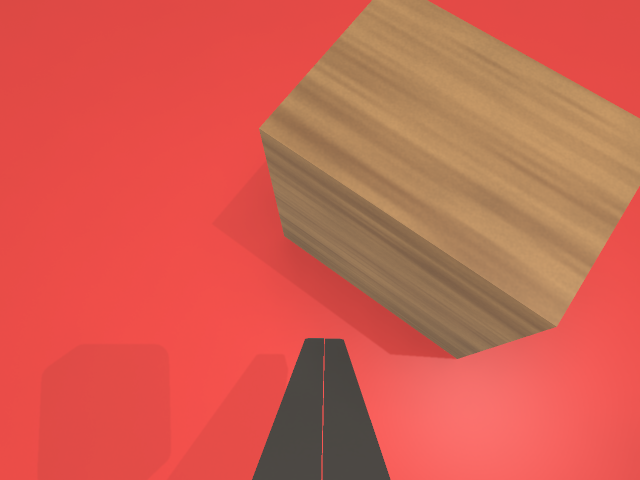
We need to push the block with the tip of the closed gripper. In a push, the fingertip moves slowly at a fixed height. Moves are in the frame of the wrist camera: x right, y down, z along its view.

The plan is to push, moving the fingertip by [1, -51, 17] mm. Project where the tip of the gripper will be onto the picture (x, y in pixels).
[327, 159]

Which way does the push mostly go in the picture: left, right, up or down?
up

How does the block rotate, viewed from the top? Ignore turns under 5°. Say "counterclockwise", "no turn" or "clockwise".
clockwise

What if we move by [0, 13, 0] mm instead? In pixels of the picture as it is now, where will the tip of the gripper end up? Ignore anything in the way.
[324, 396]

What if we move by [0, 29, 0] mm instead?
[324, 455]

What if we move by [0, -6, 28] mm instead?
[323, 307]
